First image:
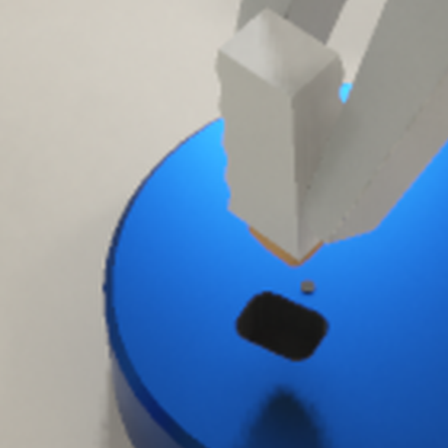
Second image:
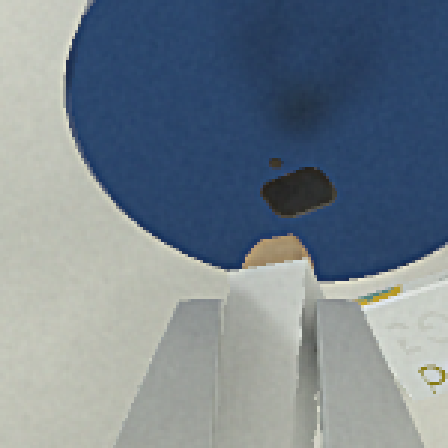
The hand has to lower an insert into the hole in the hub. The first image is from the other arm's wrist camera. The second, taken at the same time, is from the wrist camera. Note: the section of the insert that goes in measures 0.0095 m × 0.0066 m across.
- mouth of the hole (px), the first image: (281, 326)
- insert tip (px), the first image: (288, 247)
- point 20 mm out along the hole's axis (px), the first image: (280, 233)
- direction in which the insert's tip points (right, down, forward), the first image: [0.12, 0.61, 0.78]
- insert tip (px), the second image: (280, 246)
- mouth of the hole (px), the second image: (298, 193)
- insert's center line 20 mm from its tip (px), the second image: (270, 355)
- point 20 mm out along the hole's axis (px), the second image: (287, 286)
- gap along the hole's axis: 14 mm
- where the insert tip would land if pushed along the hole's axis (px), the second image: (289, 183)
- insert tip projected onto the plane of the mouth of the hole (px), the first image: (289, 311)
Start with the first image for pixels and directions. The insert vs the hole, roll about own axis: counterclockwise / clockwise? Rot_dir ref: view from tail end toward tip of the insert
clockwise
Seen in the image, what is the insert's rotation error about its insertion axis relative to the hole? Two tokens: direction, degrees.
clockwise 13
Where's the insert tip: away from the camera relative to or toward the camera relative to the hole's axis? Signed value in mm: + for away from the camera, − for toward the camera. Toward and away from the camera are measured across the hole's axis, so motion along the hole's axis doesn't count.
2
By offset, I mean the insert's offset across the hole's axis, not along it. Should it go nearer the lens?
Yes
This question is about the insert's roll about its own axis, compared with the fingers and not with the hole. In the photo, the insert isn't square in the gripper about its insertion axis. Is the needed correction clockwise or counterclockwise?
Clockwise
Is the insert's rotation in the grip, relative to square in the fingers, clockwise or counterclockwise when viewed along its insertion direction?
Counterclockwise
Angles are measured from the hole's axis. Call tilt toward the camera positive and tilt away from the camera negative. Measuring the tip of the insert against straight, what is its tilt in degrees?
-2°
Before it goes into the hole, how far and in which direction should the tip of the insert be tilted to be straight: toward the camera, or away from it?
2° toward the camera
